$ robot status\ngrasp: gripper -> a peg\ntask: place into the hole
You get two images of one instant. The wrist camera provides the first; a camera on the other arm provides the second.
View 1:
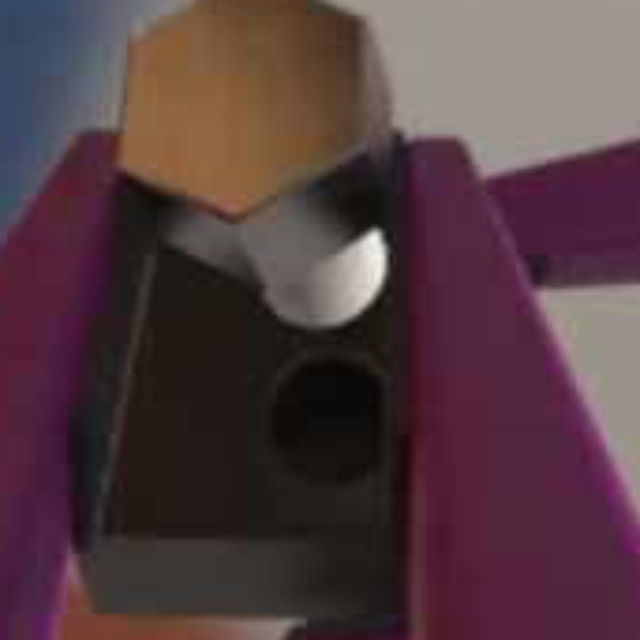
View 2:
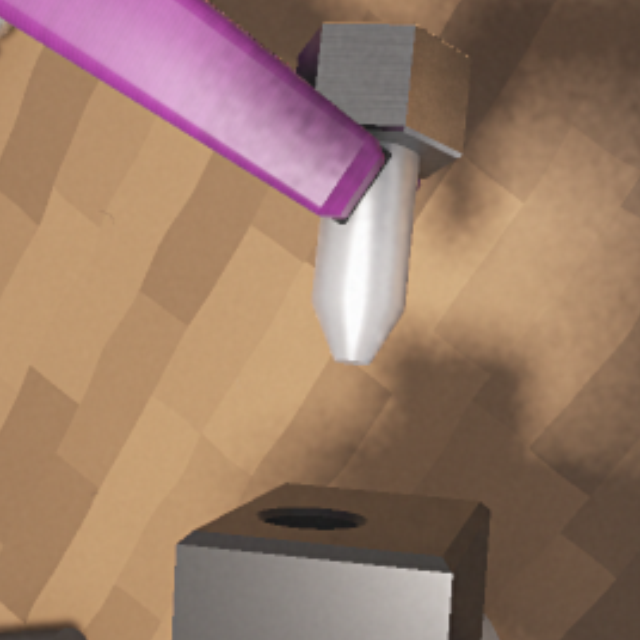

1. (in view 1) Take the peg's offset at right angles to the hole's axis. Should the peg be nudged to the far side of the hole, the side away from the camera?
No
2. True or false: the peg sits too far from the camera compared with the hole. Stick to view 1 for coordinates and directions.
True
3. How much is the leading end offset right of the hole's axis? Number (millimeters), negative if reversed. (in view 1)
0.3
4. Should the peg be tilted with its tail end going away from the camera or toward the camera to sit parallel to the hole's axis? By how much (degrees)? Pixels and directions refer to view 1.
0°
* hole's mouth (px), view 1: [331, 414]
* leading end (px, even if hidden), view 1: [335, 296]
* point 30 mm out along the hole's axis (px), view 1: [332, 288]
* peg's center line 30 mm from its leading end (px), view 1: [266, 140]
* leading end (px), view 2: [352, 362]
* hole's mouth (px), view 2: [311, 517]
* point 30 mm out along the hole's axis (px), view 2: [326, 269]
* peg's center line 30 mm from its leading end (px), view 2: [377, 119]
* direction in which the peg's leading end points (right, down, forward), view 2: [-0.10, 0.99, -0.10]
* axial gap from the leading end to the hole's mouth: 19.2 mm
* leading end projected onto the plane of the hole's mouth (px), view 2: [342, 521]
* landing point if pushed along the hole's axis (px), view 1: [334, 374]
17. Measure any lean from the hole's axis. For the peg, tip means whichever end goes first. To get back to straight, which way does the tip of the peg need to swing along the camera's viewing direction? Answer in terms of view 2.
Away from the camera
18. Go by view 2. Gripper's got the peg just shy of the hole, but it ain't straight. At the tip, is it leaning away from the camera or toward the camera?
Toward
